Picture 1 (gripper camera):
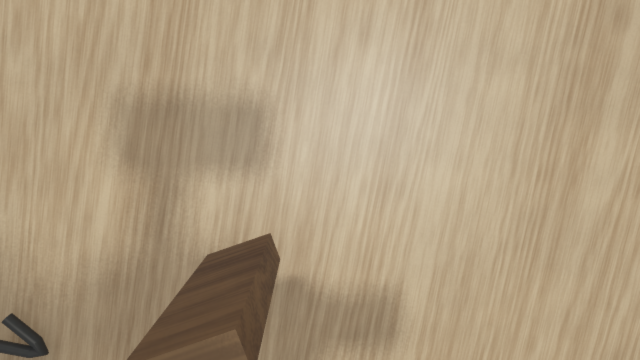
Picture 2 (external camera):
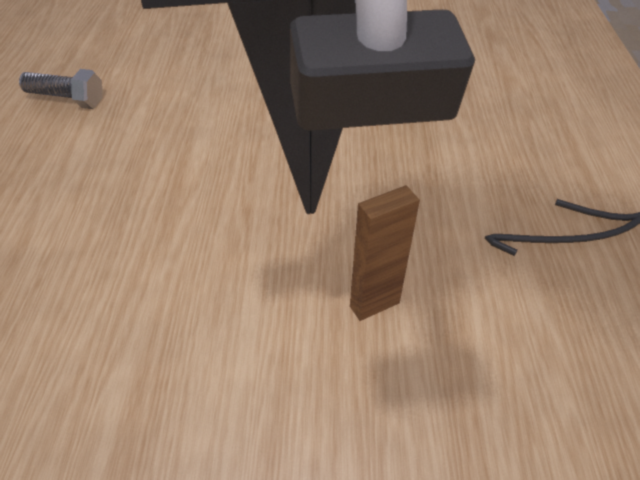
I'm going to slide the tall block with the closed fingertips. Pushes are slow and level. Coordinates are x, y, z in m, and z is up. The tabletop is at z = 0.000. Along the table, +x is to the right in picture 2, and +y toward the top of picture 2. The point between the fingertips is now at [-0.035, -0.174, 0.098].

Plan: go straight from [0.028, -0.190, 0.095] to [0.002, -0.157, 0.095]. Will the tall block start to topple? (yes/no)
yes
